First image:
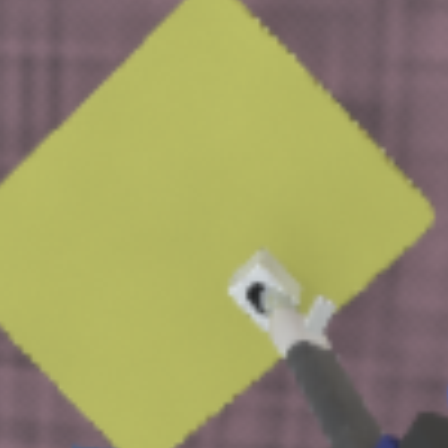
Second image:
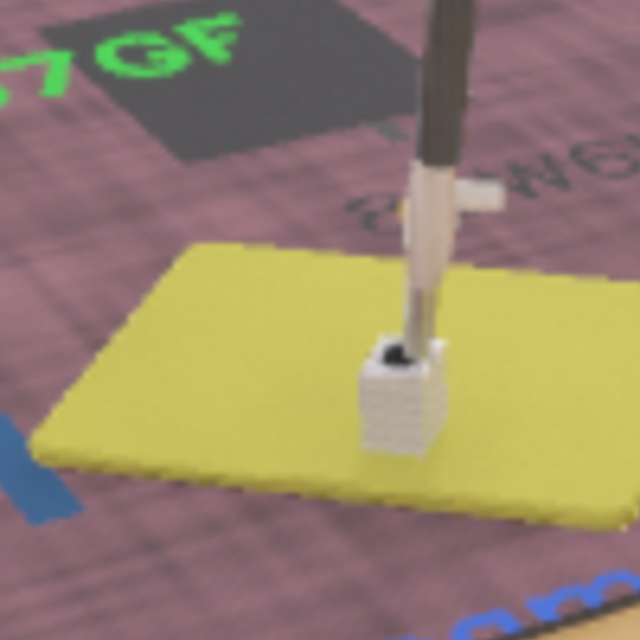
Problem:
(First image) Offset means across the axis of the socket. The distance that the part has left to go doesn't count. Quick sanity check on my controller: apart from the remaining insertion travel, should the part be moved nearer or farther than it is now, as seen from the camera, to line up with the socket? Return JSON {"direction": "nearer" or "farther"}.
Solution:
{"direction": "farther"}
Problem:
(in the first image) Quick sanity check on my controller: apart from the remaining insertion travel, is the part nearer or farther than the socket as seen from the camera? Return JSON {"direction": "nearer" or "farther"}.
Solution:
{"direction": "nearer"}
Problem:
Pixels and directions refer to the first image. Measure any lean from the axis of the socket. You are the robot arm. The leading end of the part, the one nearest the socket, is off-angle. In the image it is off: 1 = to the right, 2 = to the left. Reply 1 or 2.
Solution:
2
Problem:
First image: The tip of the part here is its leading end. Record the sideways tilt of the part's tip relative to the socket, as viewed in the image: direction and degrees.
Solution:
Left, 14°
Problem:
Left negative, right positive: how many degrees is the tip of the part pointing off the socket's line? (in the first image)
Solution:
-14°
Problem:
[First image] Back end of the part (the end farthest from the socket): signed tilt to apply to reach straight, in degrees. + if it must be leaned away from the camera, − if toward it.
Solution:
2°
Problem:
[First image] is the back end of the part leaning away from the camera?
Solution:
no
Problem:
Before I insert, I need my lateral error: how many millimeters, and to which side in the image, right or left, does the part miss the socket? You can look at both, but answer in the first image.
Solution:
1.6 mm, right
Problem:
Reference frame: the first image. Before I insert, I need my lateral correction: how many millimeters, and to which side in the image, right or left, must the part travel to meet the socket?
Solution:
1.6 mm, left
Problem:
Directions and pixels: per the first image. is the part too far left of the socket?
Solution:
no
